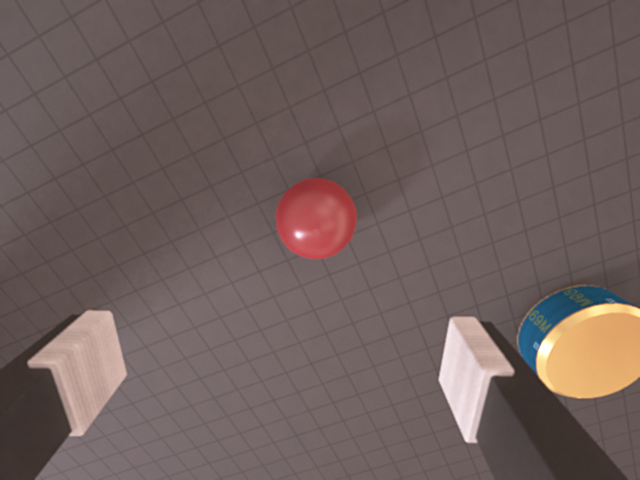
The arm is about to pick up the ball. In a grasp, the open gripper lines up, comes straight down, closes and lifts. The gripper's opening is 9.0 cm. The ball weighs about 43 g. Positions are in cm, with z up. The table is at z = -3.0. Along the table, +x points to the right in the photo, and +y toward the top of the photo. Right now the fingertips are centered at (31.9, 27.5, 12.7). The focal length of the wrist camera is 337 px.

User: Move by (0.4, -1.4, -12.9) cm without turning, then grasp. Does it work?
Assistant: Yes
